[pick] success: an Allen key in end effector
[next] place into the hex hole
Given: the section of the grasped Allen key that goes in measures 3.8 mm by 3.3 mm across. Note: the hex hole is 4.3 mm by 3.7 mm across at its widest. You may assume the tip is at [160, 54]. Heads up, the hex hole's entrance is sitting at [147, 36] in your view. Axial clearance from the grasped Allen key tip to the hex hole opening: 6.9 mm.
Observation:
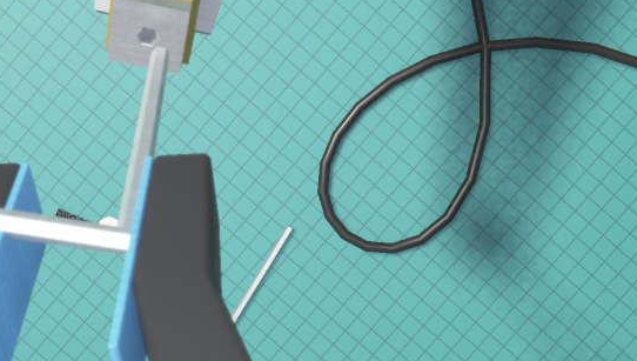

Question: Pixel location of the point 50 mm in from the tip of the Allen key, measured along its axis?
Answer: [141, 160]

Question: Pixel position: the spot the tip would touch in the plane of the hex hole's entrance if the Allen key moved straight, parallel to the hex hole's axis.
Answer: [164, 39]

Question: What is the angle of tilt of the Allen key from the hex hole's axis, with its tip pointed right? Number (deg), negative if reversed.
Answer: -1

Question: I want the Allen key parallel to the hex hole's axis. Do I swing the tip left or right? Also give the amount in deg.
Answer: right, 1°

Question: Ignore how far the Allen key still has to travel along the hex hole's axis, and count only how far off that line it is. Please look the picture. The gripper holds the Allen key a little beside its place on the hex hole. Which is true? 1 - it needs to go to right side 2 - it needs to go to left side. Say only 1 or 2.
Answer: 2

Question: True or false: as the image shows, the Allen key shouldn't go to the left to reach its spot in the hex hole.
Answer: False

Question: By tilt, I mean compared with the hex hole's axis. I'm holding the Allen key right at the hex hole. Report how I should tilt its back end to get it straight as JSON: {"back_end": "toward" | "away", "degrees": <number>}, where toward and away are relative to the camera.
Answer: {"back_end": "away", "degrees": 9}
